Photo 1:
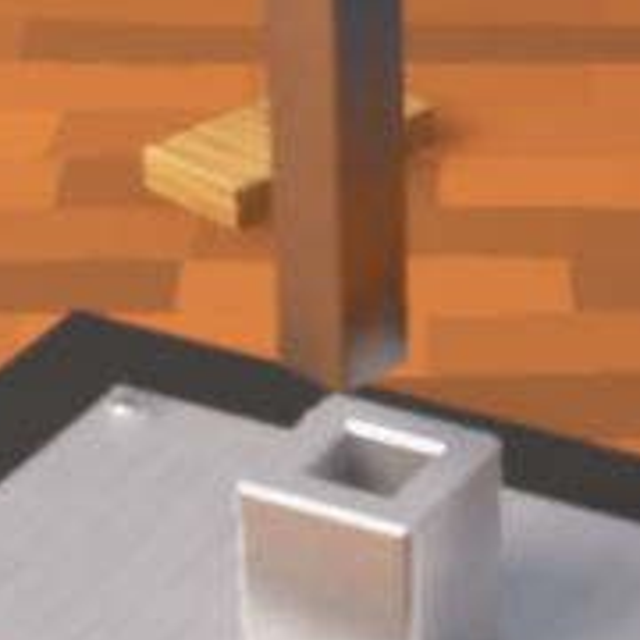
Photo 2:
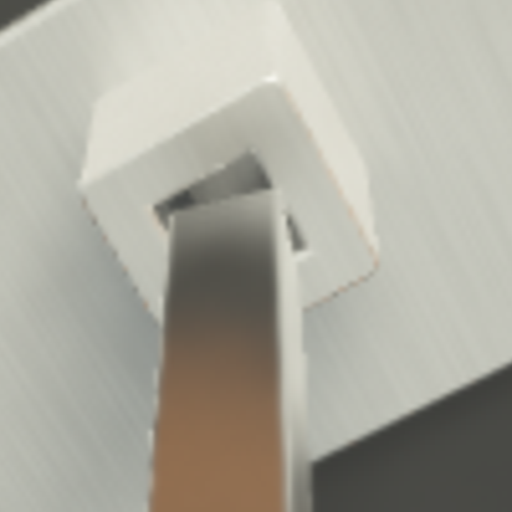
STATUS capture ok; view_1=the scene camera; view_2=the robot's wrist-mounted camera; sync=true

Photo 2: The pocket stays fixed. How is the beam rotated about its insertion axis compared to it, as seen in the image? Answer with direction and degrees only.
clockwise 16.9 degrees
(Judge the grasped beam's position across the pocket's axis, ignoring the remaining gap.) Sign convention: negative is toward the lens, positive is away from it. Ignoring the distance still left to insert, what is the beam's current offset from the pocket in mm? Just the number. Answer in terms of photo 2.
-3
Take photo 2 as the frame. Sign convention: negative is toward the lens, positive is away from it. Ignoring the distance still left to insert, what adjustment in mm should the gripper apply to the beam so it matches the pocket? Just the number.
3
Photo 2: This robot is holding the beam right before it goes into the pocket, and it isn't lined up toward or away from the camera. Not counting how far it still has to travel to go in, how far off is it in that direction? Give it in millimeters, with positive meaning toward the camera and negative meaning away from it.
+3 mm
